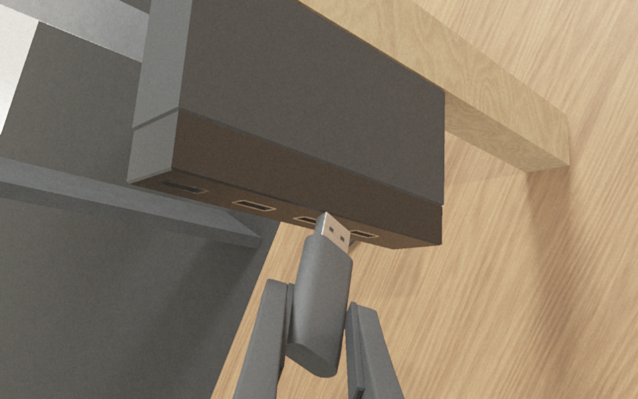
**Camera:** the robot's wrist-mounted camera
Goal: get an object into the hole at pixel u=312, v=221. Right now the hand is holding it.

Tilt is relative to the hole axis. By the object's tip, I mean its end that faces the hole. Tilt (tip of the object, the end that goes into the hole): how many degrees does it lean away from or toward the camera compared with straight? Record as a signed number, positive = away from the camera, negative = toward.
33°
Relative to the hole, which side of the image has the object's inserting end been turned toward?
Right
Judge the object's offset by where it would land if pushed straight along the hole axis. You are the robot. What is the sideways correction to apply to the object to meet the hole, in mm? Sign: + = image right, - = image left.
-7.3 mm
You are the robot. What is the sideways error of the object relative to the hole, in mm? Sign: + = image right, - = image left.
+7.3 mm
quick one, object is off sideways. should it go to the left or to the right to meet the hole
to the left
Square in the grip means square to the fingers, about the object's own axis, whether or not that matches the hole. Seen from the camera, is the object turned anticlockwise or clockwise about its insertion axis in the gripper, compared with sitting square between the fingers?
Clockwise
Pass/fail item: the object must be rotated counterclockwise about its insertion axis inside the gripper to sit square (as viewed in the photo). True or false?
True
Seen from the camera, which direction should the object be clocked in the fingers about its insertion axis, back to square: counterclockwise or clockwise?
counterclockwise
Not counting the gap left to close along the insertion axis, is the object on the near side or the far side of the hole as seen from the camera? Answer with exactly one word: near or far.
near
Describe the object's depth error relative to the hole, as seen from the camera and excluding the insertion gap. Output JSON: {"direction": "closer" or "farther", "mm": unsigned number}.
{"direction": "closer", "mm": 11.8}
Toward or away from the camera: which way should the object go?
Away from the camera
